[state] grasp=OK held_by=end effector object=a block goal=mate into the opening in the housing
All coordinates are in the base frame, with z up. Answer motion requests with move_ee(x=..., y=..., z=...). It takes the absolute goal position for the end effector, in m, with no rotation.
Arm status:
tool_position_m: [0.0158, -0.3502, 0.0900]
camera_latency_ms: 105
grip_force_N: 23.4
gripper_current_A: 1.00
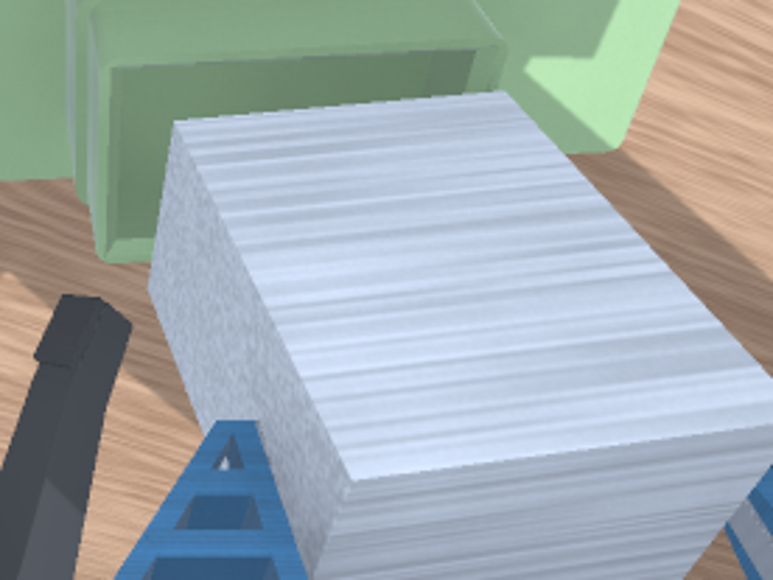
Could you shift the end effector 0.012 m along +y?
move_ee(x=0.0158, y=-0.3382, z=0.0900)
